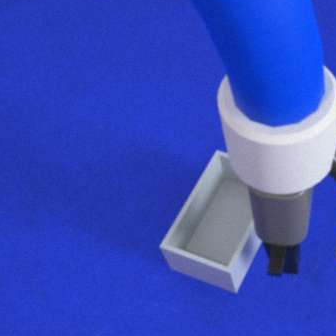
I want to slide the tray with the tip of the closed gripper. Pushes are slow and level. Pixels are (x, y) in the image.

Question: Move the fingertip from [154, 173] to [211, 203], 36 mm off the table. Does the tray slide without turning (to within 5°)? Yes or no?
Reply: Yes
